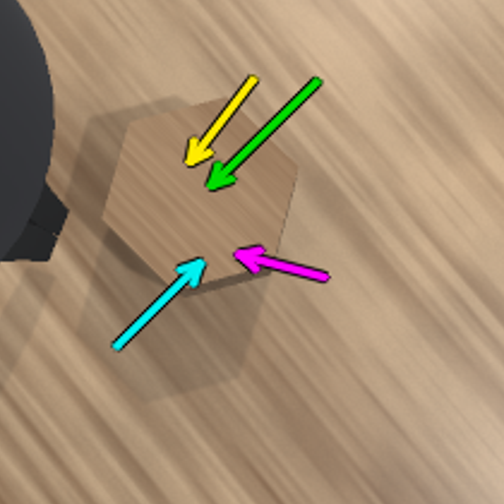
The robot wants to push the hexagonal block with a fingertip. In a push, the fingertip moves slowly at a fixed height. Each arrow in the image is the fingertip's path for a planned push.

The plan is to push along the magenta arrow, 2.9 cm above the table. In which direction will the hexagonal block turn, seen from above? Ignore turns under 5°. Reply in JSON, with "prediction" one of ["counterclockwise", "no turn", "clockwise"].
{"prediction": "clockwise"}
